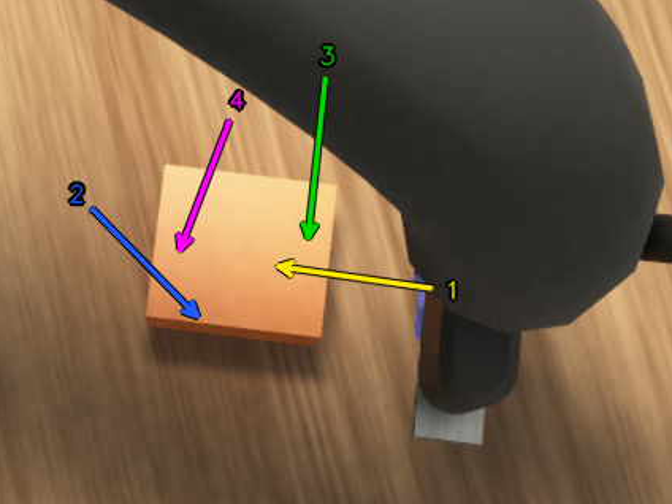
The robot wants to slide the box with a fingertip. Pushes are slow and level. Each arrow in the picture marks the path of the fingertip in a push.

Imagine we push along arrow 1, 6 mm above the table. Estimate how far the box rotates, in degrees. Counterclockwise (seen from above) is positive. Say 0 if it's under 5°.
0
